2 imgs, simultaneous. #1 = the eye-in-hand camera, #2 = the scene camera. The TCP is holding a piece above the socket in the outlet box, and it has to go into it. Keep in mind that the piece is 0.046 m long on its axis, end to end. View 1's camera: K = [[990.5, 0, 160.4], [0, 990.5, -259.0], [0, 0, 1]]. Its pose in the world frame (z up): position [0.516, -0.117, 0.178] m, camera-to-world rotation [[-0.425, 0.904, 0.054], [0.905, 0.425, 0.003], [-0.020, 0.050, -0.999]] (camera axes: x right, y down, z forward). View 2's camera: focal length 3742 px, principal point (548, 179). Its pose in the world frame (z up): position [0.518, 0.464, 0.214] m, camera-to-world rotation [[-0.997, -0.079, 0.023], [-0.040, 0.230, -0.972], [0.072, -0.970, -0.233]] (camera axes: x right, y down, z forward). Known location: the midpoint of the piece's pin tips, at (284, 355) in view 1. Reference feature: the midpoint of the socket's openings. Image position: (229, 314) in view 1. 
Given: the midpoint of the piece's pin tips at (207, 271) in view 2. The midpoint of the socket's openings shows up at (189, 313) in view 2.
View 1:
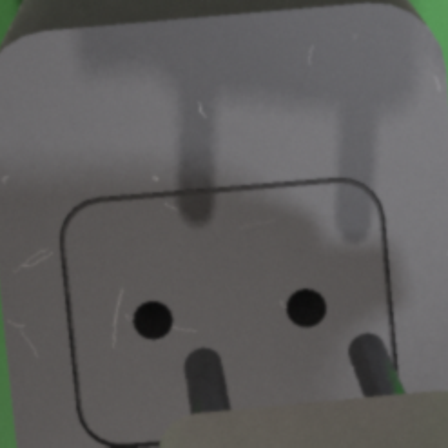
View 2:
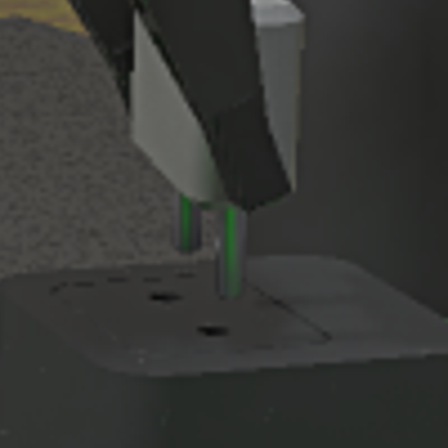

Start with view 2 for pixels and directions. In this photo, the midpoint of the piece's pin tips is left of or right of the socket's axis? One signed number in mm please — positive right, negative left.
2

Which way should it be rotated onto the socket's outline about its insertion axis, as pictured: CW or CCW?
CCW

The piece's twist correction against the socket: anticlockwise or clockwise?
The twist correction is anticlockwise.

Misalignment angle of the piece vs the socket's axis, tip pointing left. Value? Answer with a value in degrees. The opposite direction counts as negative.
-0.7

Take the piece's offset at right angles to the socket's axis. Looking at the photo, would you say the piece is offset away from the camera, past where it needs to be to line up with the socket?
No

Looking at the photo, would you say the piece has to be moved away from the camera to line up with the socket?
Yes

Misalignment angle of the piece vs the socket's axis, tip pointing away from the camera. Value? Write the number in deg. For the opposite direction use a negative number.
6.3

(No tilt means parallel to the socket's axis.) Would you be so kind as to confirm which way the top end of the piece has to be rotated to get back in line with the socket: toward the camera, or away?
Away
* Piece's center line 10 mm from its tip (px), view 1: (303, 422)
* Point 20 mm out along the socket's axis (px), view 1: (239, 435)
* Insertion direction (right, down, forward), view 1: [0.02, -0.05, 1.00]
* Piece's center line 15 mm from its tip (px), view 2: (211, 177)
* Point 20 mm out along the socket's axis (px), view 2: (195, 185)
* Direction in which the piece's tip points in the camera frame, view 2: [-0.07, 0.94, 0.34]
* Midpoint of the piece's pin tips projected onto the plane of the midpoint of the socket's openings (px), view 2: (204, 324)
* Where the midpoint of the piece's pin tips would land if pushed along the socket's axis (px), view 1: (277, 310)

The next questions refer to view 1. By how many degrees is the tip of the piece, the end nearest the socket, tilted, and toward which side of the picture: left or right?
5.4° to the left

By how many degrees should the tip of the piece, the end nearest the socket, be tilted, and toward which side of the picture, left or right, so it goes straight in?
5.4° to the right
